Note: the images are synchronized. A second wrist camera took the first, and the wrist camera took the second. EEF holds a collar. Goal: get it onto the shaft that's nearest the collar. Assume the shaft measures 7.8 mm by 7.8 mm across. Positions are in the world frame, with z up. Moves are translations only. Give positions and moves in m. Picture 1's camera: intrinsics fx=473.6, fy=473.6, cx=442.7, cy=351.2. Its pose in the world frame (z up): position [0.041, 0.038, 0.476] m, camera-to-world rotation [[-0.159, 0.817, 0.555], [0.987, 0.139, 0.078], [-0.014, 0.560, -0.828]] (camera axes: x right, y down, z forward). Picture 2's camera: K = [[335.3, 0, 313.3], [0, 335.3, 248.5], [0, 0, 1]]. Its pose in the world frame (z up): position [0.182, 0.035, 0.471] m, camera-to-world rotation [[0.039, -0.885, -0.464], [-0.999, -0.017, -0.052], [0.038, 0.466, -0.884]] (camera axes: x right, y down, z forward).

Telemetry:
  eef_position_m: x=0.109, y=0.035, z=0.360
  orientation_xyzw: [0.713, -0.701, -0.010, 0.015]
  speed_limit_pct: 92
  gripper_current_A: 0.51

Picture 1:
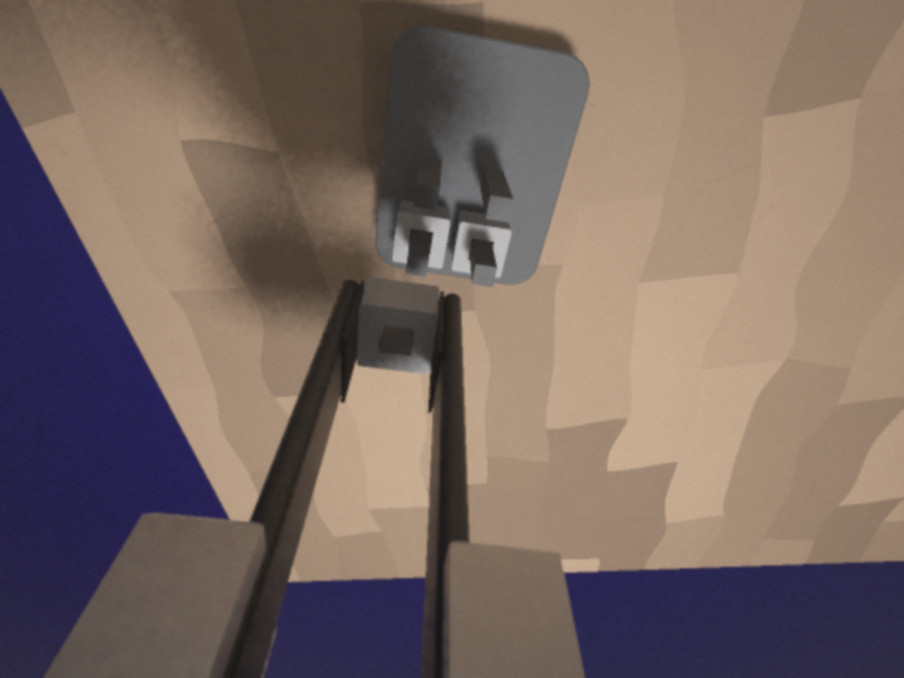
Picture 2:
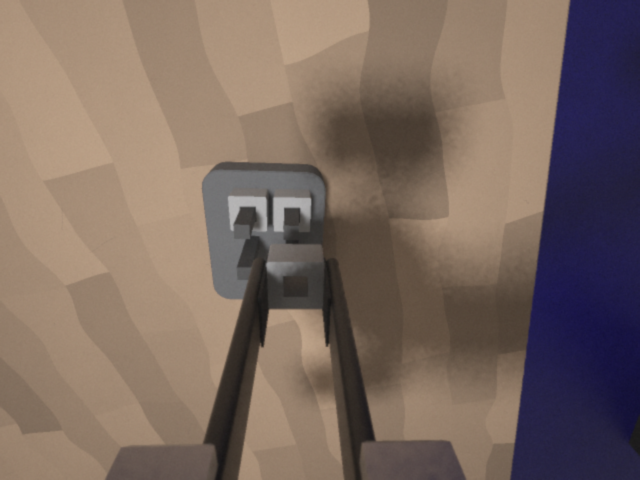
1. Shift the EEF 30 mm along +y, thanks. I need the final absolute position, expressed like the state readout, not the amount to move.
x=0.109, y=0.065, z=0.360
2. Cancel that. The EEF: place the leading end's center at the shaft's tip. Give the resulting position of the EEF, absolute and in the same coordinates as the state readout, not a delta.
x=0.109, y=0.038, z=0.327
